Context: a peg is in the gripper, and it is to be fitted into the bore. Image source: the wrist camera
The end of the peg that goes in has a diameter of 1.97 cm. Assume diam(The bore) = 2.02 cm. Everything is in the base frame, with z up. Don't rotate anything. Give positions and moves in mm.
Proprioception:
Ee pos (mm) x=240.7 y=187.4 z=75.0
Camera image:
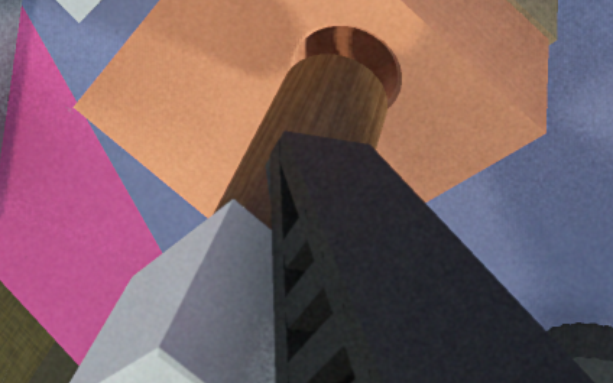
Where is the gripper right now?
x=240.7 y=187.4 z=75.0
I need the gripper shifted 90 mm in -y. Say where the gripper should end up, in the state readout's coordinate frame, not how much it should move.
x=240.7 y=97.4 z=75.0
